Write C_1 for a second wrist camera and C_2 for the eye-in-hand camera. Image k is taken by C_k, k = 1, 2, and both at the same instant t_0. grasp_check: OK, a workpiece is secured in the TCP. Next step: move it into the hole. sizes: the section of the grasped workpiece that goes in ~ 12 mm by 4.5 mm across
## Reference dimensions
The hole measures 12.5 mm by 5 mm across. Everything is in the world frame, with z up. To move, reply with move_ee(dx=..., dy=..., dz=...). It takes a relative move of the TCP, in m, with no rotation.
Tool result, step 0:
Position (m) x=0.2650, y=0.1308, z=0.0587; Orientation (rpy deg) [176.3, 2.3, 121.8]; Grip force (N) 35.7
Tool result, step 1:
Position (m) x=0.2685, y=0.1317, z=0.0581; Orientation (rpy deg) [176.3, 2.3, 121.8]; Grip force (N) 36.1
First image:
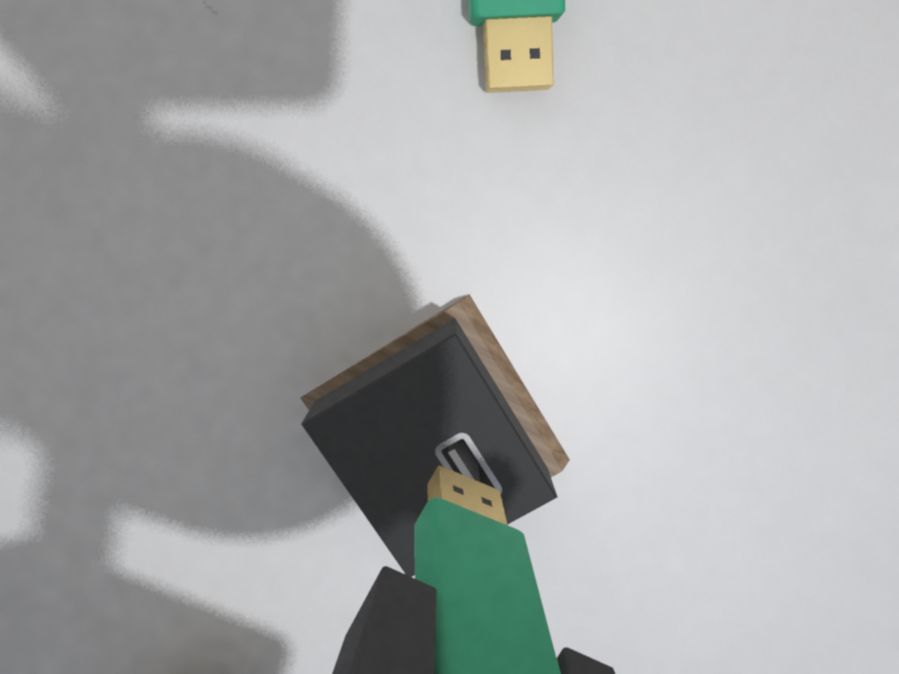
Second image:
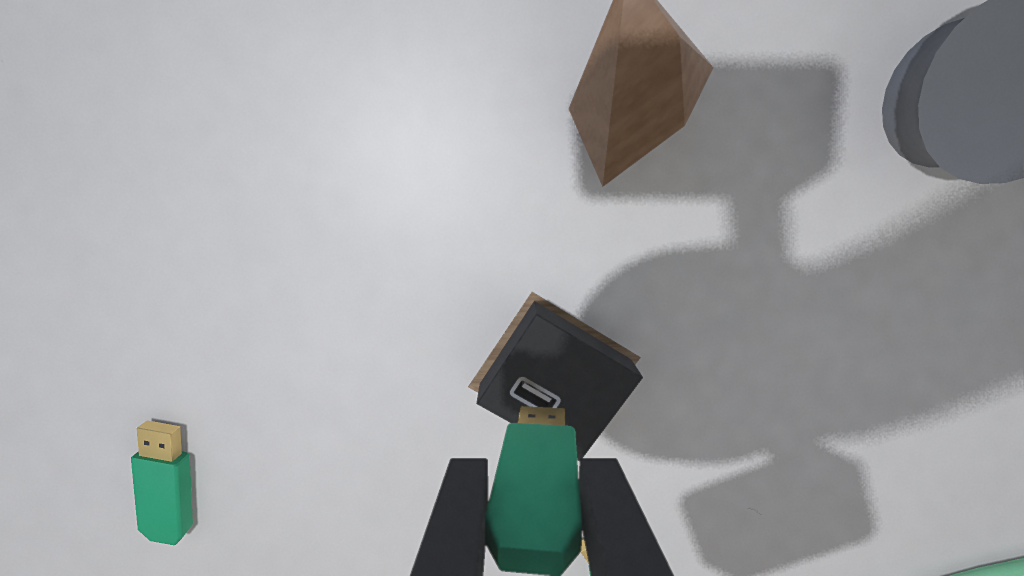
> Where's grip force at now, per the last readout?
36.1 N
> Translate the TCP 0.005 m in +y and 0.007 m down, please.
move_ee(dx=0.0000, dy=0.0050, dz=-0.0070)
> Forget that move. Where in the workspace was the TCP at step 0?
x=0.2650, y=0.1308, z=0.0587
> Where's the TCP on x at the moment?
0.2685
